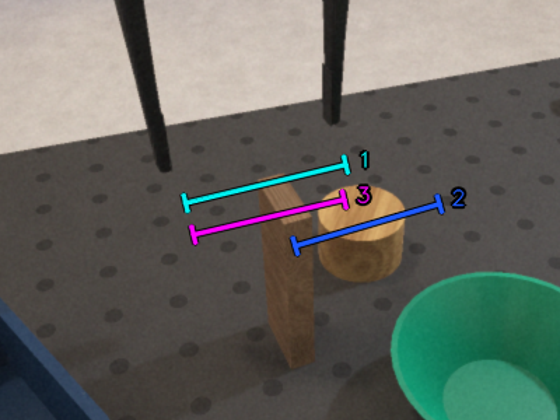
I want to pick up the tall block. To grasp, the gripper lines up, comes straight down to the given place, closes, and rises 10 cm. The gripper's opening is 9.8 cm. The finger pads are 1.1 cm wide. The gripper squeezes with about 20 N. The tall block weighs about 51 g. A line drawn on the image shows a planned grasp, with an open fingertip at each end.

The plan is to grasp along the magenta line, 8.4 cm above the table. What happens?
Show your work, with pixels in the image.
Open fingertips: [193, 234] and [344, 199]
Way in: clear.
Between the pads: nothing. They close 0.4 cm to the side of it.
Answer: The fingers miss it, and close on air.
